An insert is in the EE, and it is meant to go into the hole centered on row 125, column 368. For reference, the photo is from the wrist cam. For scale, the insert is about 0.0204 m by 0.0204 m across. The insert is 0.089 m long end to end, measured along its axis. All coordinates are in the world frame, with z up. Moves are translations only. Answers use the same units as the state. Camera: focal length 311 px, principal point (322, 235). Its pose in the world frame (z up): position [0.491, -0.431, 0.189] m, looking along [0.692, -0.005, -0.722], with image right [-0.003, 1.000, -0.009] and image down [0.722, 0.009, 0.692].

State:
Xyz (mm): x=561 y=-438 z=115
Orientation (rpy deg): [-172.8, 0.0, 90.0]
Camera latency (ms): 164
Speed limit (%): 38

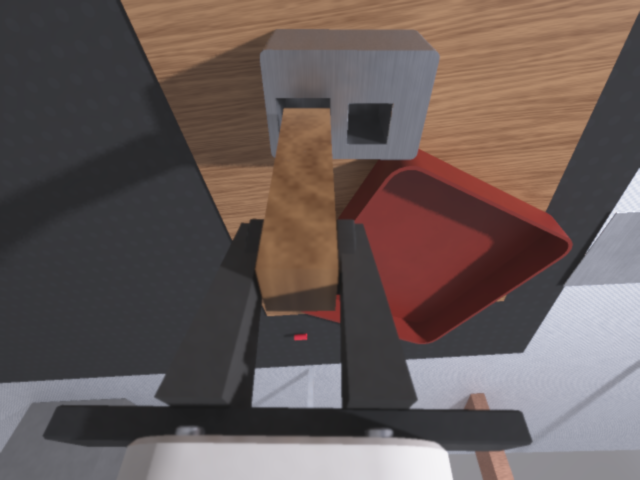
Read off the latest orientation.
[-172.8, 0.0, 90.0]

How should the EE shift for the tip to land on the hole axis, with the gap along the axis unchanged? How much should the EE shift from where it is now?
x=1 y=30 z=0

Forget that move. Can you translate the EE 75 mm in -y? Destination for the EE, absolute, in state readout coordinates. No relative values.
x=561 y=-513 z=115
